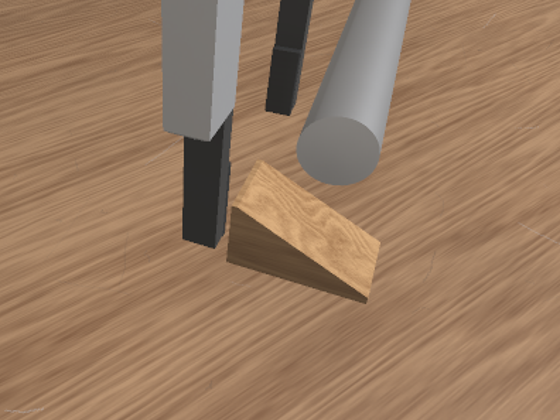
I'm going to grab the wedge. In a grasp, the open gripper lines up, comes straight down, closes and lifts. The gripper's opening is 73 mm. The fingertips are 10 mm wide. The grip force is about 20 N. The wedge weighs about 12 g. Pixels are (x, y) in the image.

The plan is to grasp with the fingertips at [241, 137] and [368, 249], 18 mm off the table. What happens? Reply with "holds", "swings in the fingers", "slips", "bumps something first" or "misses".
slips
